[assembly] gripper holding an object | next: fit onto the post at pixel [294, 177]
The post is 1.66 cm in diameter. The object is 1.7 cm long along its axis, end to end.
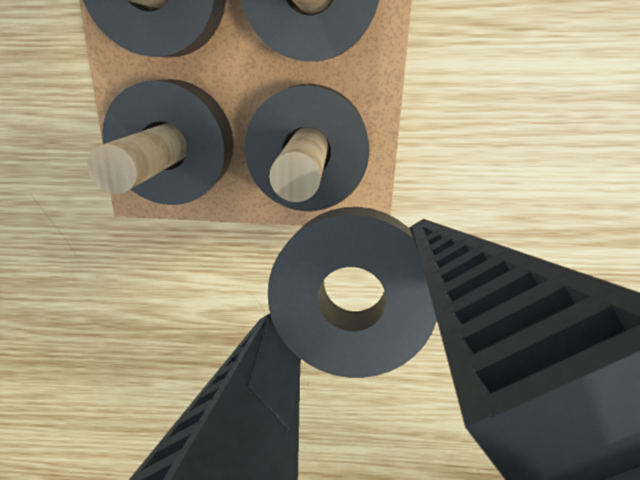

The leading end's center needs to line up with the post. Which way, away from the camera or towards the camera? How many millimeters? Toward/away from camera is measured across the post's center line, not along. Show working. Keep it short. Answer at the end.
Leading end at (354, 282), post at (294, 177)
Gap along the axis ≈ 5.7 mm
Pushed straight on, it lands at (354, 274)
Its miss has a component of 88.8 px away from the camera
Scale that way ≈ 2.75 px/mm
Offset = 88.8 / 2.75 = 32.3 mm
Answer: towards, 32.3 mm
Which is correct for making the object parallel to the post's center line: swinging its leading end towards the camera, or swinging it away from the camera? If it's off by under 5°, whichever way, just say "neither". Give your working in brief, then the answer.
If it were straight, the object would be seen about 28° from end-on
It's seen about 19° from end-on
Its tail end leans 28 - 19 = 9° towards the camera, so its leading end points away from the camera
Answer: towards
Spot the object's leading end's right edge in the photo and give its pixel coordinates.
(431, 294)
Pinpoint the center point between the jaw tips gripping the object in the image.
(352, 292)
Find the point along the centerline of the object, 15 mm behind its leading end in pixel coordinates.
(351, 297)
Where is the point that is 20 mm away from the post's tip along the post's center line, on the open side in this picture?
(286, 195)
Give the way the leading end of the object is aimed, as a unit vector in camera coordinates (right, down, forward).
[0.14, -0.22, 0.97]
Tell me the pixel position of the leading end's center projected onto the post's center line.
(292, 182)
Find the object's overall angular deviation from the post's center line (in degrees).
10°
